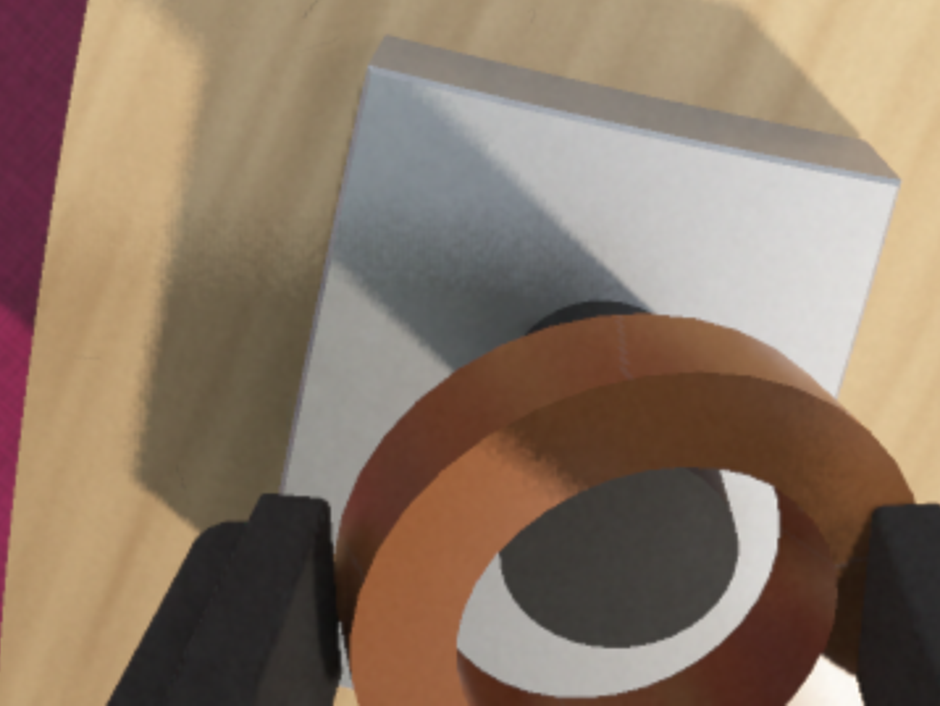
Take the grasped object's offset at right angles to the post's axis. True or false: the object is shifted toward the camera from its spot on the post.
True

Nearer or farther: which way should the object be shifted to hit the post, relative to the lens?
Farther

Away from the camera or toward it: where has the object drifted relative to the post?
Toward it

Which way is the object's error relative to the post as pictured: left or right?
Left

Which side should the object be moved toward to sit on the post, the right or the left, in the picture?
right

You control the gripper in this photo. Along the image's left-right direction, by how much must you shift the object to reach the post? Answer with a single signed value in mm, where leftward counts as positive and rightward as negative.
-0.8 mm

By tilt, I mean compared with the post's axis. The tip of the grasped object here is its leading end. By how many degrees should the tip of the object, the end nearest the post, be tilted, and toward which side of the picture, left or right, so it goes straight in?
13° to the right
